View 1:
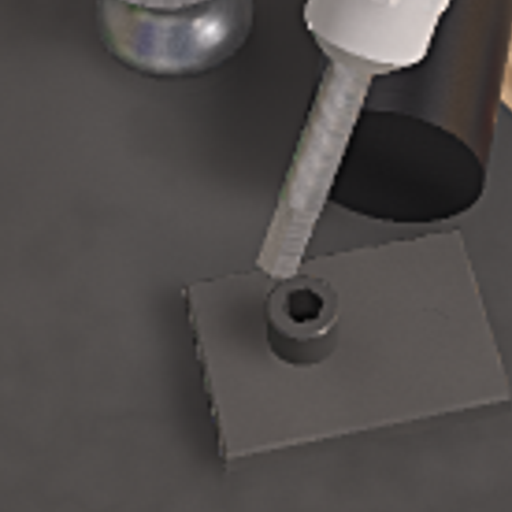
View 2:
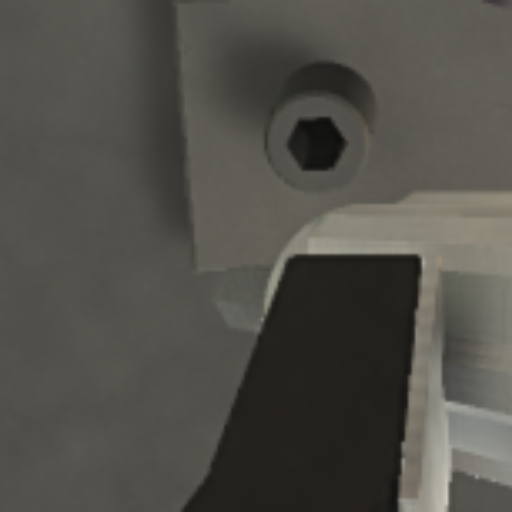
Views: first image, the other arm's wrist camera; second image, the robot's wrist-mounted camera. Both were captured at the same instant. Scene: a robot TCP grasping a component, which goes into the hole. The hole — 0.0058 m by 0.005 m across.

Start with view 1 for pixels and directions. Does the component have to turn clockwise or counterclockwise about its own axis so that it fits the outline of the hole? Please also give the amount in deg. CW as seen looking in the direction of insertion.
2° counterclockwise

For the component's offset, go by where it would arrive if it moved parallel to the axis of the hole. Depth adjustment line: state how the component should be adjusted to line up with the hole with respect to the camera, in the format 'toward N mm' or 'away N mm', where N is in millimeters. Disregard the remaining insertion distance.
away 5.8 mm

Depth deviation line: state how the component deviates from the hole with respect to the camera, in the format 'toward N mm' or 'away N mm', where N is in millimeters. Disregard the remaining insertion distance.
toward 5.8 mm

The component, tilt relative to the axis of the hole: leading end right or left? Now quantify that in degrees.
20° left

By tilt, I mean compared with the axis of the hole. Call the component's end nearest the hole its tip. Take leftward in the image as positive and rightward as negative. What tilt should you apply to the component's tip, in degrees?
-20°

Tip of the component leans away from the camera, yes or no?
No

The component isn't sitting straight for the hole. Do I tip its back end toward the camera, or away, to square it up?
Toward

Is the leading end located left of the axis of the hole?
Yes

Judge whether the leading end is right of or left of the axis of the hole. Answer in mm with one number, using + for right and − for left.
-3.2
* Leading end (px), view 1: (275, 269)
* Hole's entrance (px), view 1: (302, 305)
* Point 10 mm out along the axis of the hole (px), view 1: (301, 264)
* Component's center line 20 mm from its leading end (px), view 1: (328, 129)
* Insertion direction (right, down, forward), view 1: [0.01, 0.52, 0.85]
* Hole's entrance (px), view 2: (316, 144)
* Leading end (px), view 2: (242, 295)
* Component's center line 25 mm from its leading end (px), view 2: (329, 307)
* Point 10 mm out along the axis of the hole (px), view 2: (301, 192)
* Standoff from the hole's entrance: 18.4 mm
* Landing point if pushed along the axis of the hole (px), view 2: (274, 198)
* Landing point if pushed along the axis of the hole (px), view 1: (279, 344)

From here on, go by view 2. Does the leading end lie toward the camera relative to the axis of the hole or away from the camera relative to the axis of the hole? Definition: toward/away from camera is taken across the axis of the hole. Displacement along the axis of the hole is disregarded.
Away
